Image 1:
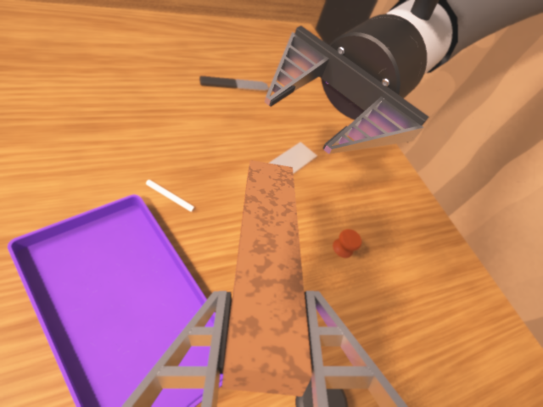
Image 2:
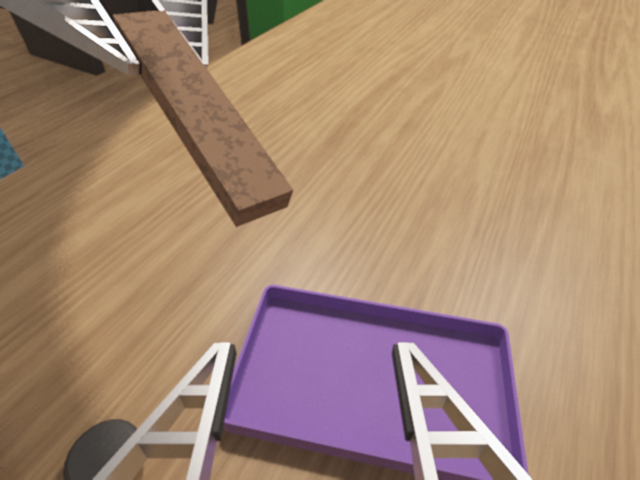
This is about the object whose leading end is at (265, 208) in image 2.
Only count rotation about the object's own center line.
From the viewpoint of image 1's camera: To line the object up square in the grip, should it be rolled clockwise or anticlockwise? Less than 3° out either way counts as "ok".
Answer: anticlockwise
